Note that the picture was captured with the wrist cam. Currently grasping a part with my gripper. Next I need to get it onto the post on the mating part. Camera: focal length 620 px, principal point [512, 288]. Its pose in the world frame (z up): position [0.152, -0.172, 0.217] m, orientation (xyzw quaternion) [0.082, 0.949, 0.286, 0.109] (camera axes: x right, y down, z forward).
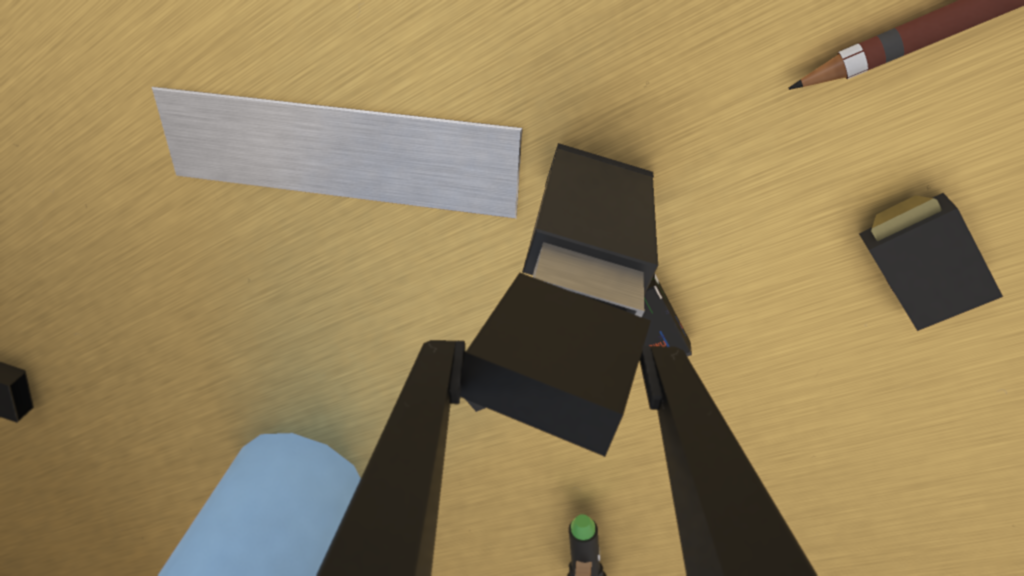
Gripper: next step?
Swing the part's rear end 11 degrees right, pivoting on its leading end. Twist it 3 degrees clockwise, as seen from its rear end. Move the part 1.4 mm right and 5.8 mm away from the camera. Then guide it straight on.
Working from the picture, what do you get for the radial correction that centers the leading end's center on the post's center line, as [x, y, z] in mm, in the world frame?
[0.1, 6.0, 0.0]
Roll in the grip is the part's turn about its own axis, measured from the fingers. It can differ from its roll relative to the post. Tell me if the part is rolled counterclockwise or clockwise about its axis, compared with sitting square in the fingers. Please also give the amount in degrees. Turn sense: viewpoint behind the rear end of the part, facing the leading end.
Clockwise, 10 degrees
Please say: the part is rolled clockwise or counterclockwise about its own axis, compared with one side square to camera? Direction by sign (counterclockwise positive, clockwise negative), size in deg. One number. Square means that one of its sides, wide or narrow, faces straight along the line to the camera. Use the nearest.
6
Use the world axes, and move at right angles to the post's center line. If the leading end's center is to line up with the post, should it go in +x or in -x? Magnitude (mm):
+x, 0.1 mm
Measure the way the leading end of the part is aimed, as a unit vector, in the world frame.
[-0.17, 0.08, -0.98]
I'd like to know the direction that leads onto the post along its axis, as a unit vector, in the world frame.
[0.00, 0.00, -1.00]
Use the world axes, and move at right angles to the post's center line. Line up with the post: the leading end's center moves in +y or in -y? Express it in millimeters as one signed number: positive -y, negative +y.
-6.0
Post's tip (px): [584, 308]
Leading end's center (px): [577, 315]
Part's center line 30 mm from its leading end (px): [540, 394]
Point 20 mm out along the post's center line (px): [578, 357]
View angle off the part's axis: 36 degrees
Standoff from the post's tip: 11.3 mm
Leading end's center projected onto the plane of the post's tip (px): [580, 289]
